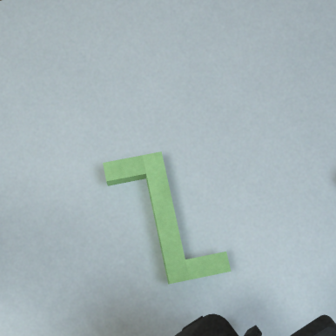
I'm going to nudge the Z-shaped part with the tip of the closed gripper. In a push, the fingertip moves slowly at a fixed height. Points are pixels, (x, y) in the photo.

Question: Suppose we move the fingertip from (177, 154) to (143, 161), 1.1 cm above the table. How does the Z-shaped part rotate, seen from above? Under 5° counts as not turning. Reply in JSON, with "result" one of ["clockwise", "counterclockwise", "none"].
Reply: {"result": "counterclockwise"}
